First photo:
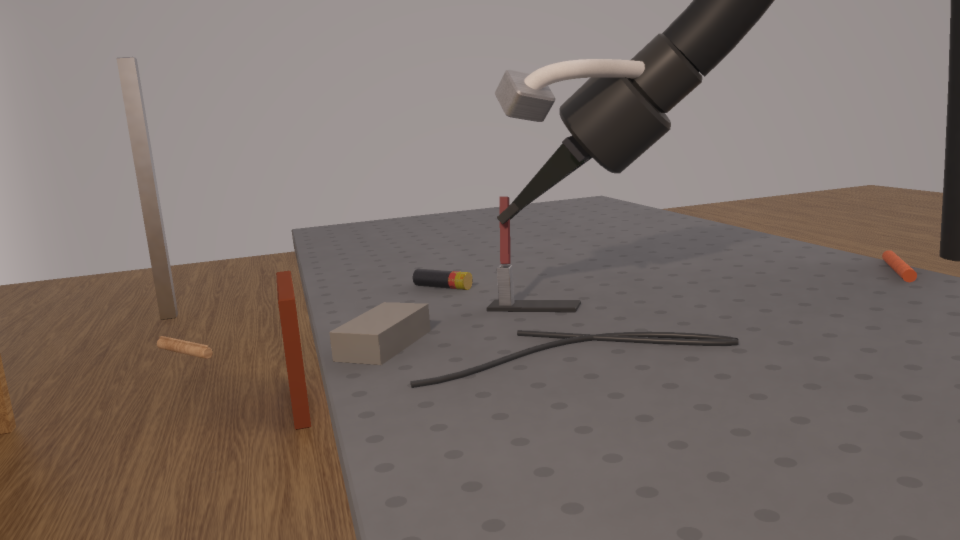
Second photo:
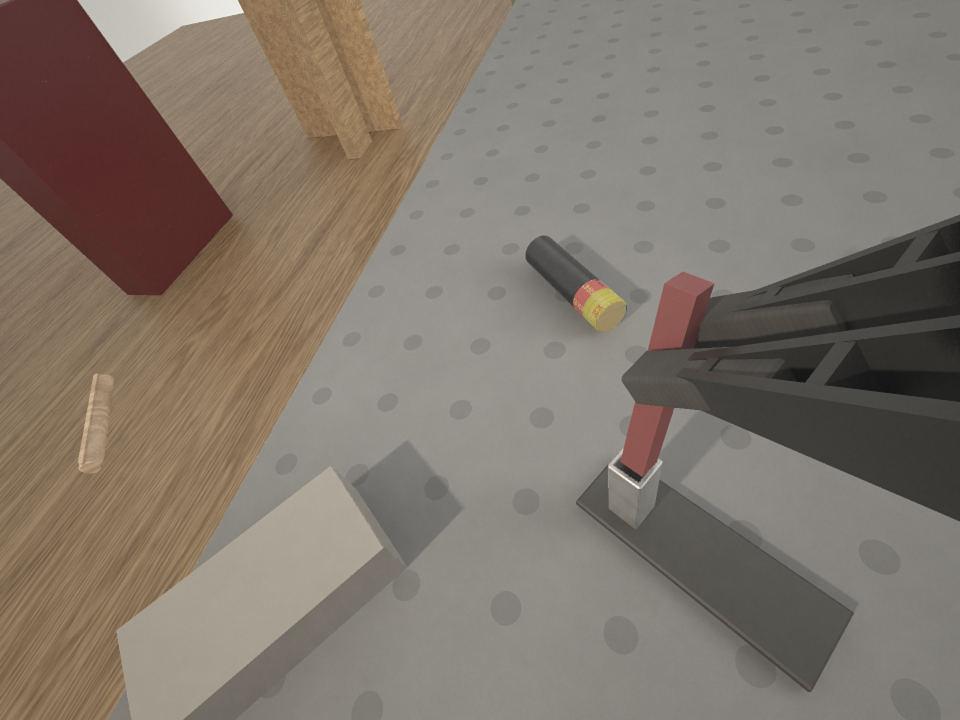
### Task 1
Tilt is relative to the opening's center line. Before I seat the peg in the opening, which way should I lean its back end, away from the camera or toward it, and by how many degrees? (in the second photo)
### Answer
Toward the camera, by 15 degrees.
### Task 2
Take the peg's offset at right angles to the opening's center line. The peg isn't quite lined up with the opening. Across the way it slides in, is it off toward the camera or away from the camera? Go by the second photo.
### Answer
toward
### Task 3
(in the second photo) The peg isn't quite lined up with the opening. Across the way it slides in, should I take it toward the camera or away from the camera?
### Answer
away
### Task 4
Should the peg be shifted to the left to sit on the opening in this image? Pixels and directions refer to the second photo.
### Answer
Yes
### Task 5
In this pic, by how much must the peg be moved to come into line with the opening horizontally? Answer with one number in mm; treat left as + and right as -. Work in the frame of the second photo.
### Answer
+1 mm
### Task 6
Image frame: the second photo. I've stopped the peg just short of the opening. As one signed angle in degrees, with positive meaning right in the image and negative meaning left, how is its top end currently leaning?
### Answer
7°
